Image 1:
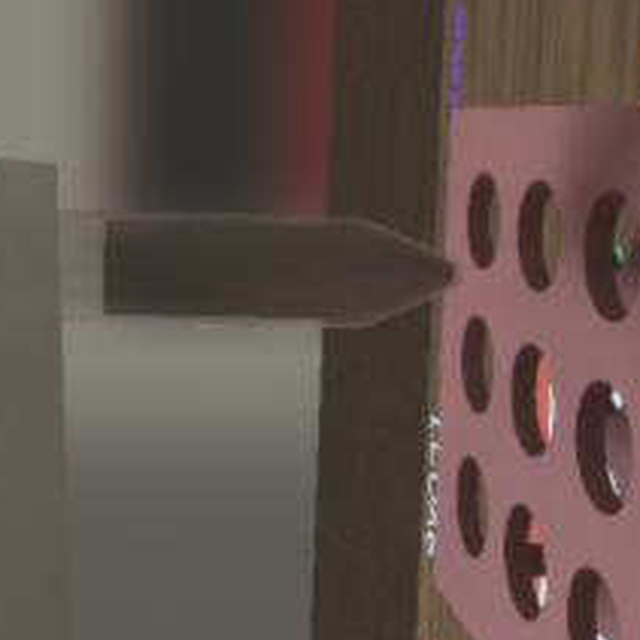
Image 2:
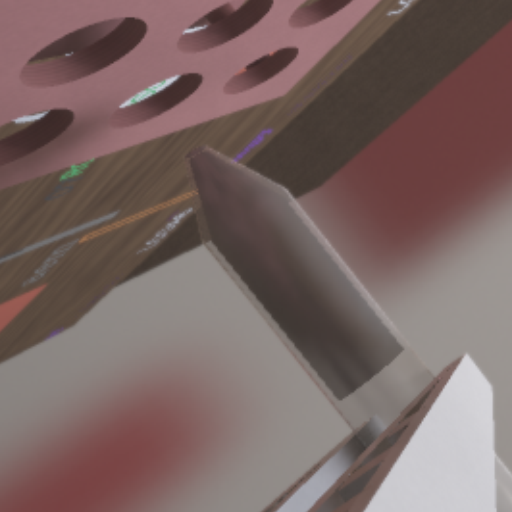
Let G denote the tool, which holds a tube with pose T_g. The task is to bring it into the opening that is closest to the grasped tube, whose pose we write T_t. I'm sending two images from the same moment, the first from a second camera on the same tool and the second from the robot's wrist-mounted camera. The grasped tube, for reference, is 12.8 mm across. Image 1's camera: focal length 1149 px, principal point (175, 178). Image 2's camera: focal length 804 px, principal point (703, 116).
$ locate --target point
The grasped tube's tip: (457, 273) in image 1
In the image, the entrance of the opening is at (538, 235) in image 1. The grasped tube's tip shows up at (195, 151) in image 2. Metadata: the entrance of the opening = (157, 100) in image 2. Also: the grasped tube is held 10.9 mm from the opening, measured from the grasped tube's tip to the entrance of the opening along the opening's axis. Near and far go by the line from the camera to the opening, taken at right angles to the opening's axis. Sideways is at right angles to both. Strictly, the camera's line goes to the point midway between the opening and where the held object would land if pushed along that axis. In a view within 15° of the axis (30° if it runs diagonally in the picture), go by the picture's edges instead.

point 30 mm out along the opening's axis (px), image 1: (290, 230)
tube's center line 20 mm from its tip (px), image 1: (287, 270)
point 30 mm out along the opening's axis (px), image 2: (282, 258)
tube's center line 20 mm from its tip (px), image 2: (282, 261)
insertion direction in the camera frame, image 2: [-0.60, -0.80, -0.06]
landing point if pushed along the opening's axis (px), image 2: (147, 91)
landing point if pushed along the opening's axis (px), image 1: (549, 275)
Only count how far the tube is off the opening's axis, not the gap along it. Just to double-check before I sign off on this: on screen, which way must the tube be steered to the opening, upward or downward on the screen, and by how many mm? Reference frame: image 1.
Upward, 4.7 mm
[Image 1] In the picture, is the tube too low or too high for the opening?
It's too low in the picture.
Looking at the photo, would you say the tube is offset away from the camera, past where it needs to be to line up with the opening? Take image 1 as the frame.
No
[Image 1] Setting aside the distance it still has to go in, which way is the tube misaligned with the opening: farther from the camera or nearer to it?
Nearer
